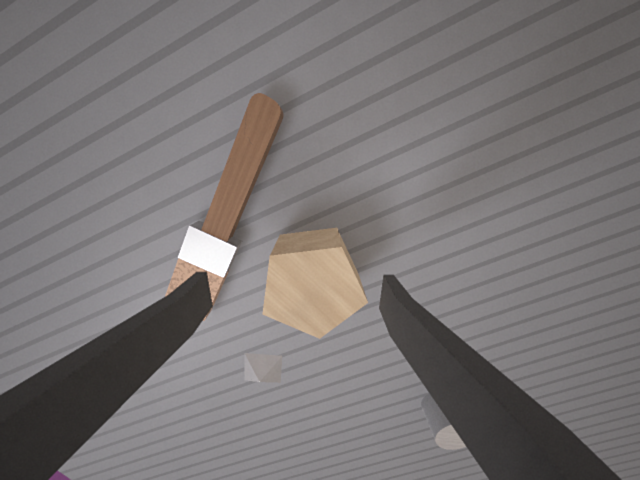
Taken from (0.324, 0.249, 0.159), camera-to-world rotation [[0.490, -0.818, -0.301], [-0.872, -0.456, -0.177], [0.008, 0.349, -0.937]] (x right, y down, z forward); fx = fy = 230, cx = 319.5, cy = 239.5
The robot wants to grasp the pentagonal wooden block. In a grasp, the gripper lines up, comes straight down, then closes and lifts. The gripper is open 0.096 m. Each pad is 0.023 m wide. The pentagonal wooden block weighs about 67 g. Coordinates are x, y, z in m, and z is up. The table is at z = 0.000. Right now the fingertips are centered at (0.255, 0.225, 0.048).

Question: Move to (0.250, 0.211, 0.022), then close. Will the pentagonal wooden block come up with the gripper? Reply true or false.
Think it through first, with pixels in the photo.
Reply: Open fingertips: (243, 282) and (384, 284)
Their height above the table: 0.022 m
Way in: clear.
The fingers overlap it by 0.015 m from their tips.
Width at the pads: 0.065 m
Once gripped, the pads press on it about 5° from head-on.
Weight: about 67 g
Center of mass: (313, 278), 0.003 m horizontally from the middle of where it's gripped
The pads can hold that.
Answer: true

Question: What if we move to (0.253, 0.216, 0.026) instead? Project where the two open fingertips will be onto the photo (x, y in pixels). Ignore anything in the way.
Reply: (236, 278) and (381, 280)

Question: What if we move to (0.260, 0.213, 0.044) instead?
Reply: (235, 287) and (401, 289)
